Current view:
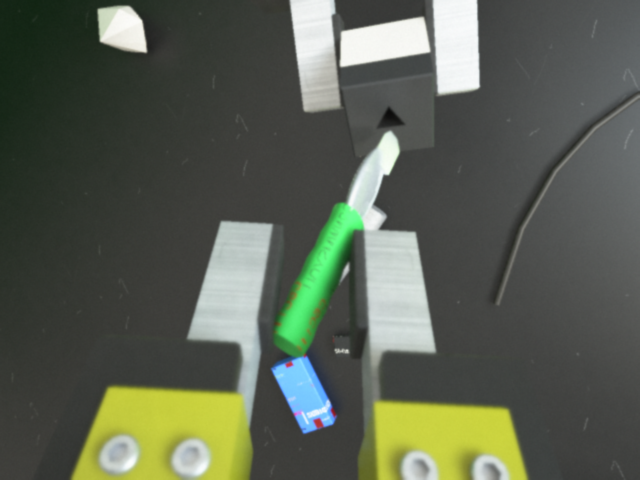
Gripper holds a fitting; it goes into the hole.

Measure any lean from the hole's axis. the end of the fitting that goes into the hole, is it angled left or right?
right
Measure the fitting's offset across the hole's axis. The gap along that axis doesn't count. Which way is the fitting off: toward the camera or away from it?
Away from the camera, 1.3 mm.
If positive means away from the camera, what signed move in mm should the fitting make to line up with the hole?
-1.3 mm
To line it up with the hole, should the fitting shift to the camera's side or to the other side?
the camera's side
